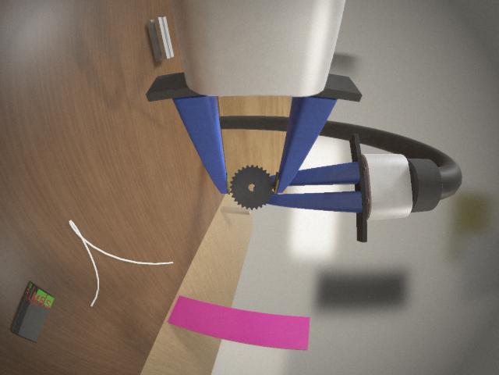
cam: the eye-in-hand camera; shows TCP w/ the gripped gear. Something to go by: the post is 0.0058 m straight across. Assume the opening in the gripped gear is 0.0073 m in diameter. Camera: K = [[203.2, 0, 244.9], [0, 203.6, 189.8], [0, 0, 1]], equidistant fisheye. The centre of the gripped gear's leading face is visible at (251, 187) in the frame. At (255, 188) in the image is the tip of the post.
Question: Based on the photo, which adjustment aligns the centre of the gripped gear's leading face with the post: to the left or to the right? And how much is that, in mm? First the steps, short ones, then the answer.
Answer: Leading end at (251, 187), post at (255, 188)
Gap along the axis ≈ 7.6 mm
Pushed straight on, it lands at (252, 188)
Its miss has a component of 2.6 px to the left
Scale that way ≈ 0.93 px/mm
Offset = 2.6 / 0.93 = 2.8 mm
=> 2.8 mm right
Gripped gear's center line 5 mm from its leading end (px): (251, 187)
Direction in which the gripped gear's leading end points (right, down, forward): [0.00, 0.02, 1.00]
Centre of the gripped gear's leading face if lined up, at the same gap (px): (254, 187)
